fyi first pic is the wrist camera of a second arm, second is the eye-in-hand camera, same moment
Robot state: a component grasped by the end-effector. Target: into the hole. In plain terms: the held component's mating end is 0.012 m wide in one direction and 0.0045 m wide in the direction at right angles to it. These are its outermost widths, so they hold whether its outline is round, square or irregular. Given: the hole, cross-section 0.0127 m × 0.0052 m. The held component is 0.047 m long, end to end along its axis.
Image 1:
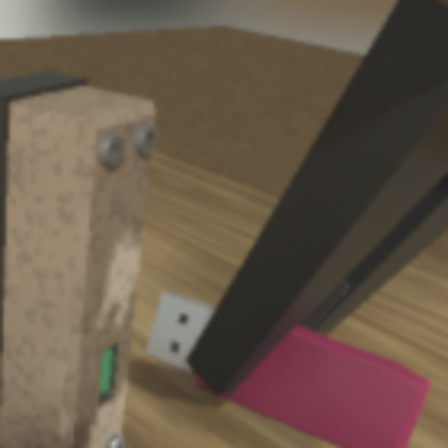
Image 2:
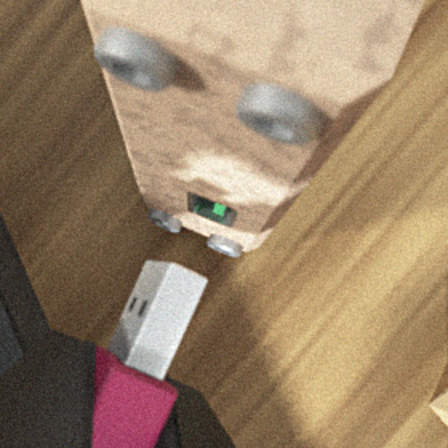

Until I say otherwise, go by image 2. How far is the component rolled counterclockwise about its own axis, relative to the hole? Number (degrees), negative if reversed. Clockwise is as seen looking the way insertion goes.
-18

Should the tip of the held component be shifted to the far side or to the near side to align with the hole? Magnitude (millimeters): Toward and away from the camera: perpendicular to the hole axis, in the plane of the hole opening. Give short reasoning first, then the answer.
Image 2: tip at (175, 268), hole at (210, 210)
Image 1: tip at (159, 322), hole at (108, 373)
Let g be the gap along the axis, d the offset away from image 2's camera, and s the offset to the right in image 2
s ≈ -1.2 mm
In image 2 it looks 7.4 mm out along the axis: 0.98 g + 0.18 d = 7.4
In image 1 it looks -12.3 mm across the axis (down is positive): 0.86 d - 0.51 s = -12.3
Solving: g = 10.3 mm, d = -15.0 mm
=> Far side, 15.0 mm

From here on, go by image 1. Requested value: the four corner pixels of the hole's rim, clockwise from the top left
(103, 349), (119, 341), (113, 396), (98, 405)

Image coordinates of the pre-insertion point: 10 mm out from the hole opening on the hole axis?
(150, 391)

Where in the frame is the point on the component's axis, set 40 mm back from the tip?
(367, 404)

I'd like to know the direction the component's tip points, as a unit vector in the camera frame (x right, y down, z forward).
[-0.75, -0.34, 0.57]

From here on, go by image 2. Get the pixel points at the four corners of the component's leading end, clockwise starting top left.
(146, 258), (172, 261), (209, 279), (179, 274)

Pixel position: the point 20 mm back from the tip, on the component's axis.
(103, 428)

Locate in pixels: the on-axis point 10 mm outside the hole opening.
(181, 279)

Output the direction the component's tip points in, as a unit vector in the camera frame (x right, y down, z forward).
[0.41, -0.91, -0.03]

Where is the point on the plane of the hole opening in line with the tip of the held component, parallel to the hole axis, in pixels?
(211, 184)

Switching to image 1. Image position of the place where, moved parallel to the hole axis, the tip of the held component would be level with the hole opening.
(113, 306)
